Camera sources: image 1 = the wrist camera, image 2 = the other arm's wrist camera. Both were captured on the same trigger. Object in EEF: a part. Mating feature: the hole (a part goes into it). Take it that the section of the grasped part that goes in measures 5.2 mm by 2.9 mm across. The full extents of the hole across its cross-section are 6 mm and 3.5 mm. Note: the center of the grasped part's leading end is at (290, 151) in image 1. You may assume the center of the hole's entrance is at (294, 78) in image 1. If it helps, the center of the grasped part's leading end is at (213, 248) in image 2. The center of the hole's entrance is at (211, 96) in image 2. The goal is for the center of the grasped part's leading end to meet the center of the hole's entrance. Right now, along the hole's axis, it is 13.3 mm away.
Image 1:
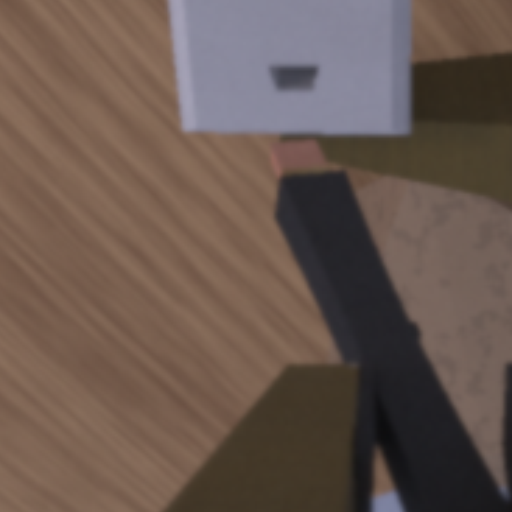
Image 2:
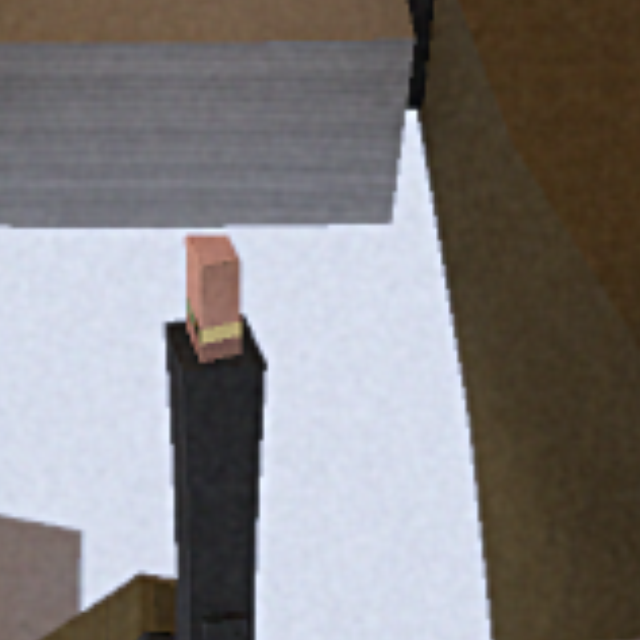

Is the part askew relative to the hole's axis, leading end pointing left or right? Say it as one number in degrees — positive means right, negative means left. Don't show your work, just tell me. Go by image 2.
-3
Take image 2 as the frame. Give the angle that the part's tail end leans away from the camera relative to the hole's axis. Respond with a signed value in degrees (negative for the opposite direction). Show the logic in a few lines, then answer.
Leading end at (213, 248)
30 mm back along its center line: (214, 601)
If it were straight, that would be at (200, 506)
The difference has a component of 107.2 px toward the camera
At about 10.58 px/mm, that's 107.2 / 10.58 = 10.1 mm
Its tail end leans asin(10.1 / 30) = 20° that way, so its leading end points away from the camera
Answer: -20
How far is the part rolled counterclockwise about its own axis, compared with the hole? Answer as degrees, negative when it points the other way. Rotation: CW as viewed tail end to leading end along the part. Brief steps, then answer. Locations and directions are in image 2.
Across its leading end, its midline runs from (192, 250) to (235, 245)
Matched to the hole, that would run from (192, 248) to (235, 247)
So it's rolled about 9° clockwise
Answer: -9
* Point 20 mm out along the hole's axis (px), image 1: (279, 187)
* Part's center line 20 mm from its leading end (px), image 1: (345, 274)
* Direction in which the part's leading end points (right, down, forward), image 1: [-0.34, -0.58, 0.74]
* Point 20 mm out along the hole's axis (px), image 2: (202, 307)
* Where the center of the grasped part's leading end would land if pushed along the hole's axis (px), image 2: (220, 102)
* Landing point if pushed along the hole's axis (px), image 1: (299, 82)
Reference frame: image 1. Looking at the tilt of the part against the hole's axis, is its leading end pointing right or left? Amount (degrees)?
20° left
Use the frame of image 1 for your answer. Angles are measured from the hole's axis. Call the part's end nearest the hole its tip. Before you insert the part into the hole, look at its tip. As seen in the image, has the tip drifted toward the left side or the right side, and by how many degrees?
The left side, 20 degrees
